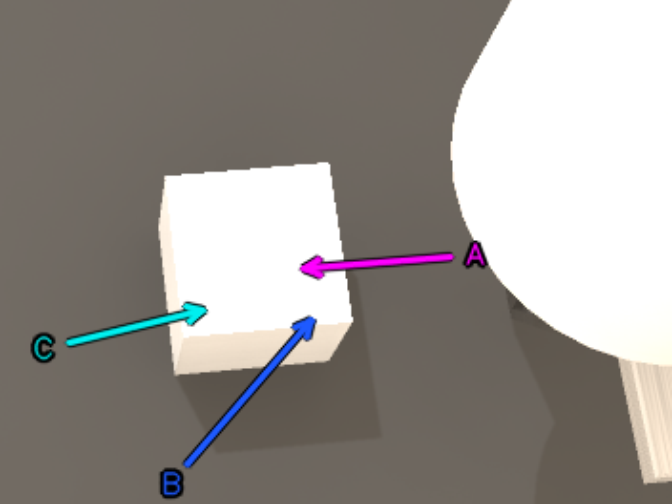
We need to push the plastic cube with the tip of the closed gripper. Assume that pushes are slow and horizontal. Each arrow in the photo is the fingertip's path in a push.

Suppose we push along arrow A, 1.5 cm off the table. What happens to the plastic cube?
It slides along with almost no turn.
